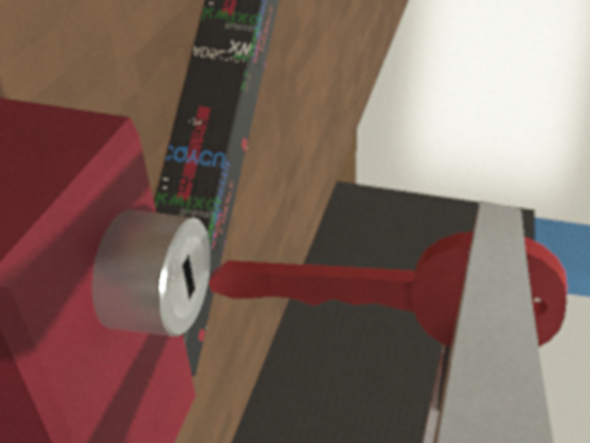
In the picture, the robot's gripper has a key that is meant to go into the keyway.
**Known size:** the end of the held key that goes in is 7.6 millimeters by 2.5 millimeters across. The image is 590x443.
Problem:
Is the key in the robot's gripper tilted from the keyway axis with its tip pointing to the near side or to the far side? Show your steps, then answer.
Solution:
If it were straight, the key would be seen about 72° from end-on
It's seen about 66° from end-on
Its tail end leans 72 - 66 = 6° to the near side, so its tip points to the far side
Final answer: Far side
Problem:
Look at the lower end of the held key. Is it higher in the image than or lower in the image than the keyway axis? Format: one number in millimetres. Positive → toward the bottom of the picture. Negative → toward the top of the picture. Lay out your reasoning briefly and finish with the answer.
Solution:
Tip at [212, 281], keyway at [188, 277]
Gap along the axis ≈ 3.8 mm
Pushed straight in, it lands at [188, 278]
Its miss has a component of 0.7 px toward the bottom of the picture
Scale that way ≈ 6.11 px/mm
Offset = 0.7 / 6.11 = 0.1 mm
Final answer: 0.1
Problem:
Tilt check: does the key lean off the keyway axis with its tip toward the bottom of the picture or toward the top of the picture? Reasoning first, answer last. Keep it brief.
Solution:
Tip at [212, 281]
50 mm back along its center line: [515, 298]
If it were straight, that would be at [512, 318]
The difference has a component of 20.2 px toward the top of the picture
At about 5.91 px/mm, that's 20.2 / 5.91 = 3.4 mm
Its tail end leans asin(3.4 / 50) = 4° that way, so its tip points toward the bottom of the picture
Final answer: Down
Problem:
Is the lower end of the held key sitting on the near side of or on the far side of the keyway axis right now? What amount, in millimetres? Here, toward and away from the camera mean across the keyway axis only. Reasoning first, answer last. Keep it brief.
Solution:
Tip at [212, 281], keyway at [188, 277]
Gap along the axis ≈ 3.8 mm
Pushed straight in, it lands at [188, 278]
Its miss has a component of 0.2 px to the far side
Scale that way ≈ 2.26 px/mm
Offset = 0.2 / 2.26 = 0.1 mm
Final answer: 0.1 mm to the far side
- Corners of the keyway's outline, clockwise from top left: [188, 252], [195, 289], [188, 301], [181, 265]
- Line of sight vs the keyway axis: 71 deg
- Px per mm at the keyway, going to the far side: 2.3
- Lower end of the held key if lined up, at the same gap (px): [212, 280]
